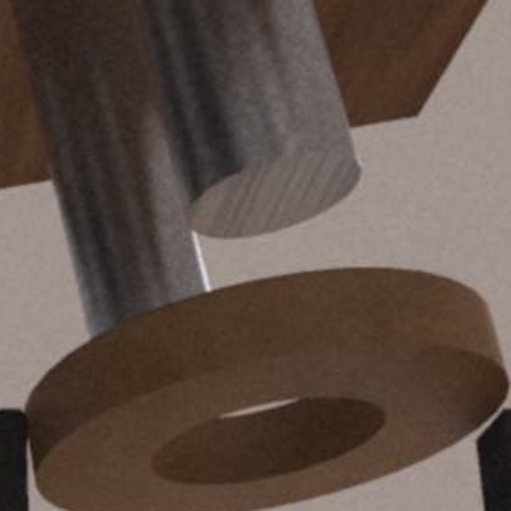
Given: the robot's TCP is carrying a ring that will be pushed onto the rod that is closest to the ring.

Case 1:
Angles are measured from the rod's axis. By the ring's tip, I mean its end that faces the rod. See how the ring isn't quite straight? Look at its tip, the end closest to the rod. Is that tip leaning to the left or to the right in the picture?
Right
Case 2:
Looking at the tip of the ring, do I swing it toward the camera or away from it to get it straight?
Toward
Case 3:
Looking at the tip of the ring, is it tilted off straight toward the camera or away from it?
Away
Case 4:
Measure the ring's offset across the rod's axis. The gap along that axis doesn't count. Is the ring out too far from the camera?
Yes
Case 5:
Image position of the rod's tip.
(273, 197)
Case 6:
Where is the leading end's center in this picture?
(251, 373)
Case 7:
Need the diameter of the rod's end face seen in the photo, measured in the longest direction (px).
182
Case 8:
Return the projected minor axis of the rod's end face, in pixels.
69
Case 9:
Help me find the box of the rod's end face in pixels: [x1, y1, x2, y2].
[186, 152, 360, 238]
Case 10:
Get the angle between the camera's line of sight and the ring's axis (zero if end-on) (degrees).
69
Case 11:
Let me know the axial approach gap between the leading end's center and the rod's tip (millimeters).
10.2
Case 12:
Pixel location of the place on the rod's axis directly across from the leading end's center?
(313, 342)
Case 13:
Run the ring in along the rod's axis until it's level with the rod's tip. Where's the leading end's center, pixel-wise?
(214, 233)
